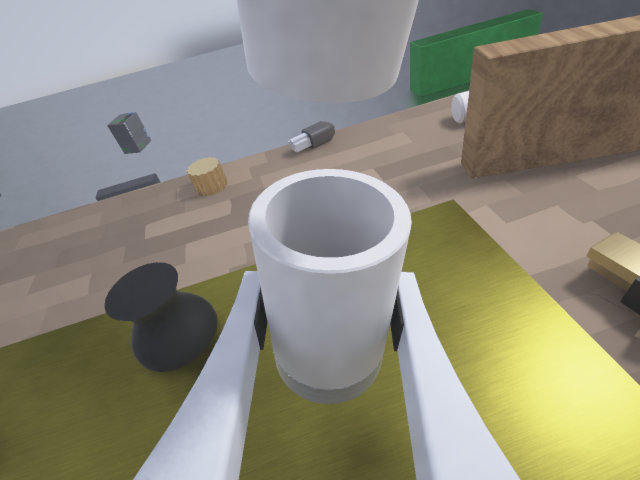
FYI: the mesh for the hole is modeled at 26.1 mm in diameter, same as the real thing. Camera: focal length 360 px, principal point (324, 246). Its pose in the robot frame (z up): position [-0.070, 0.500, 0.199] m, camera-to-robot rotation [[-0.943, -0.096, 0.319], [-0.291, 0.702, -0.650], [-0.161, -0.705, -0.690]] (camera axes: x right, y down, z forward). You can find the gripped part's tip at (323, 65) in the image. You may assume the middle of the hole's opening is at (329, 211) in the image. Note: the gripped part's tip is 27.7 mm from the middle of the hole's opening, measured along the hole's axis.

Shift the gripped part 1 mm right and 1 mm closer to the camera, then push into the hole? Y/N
No. Tilt the gripped part's tail end 3.6 deg left and 5.6 deg farther from the camera, pivoting on its tip. Then make that move, and guide it straight in.
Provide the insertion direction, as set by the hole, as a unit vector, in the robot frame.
[0.15, 0.05, -0.99]
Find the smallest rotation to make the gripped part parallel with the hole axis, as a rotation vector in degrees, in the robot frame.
[4, 5, 1]
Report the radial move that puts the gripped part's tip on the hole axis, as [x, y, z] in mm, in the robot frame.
[-1.3, 0.2, -0.2]
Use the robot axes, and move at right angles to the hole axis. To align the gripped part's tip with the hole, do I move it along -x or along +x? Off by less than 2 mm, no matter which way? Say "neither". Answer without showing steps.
neither
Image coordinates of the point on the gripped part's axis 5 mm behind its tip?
(325, 28)
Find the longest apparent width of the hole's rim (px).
129 px
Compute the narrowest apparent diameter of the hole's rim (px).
81 px
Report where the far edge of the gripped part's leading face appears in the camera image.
(324, 36)
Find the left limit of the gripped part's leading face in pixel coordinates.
(247, 60)
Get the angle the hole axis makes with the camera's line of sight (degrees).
51.5 deg
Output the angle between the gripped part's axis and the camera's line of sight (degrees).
67.0 deg
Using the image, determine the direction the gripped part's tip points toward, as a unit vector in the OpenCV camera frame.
[-0.06, 0.65, 0.76]
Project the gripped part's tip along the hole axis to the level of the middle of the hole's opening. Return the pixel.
(324, 209)
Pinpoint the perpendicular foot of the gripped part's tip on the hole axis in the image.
(330, 66)
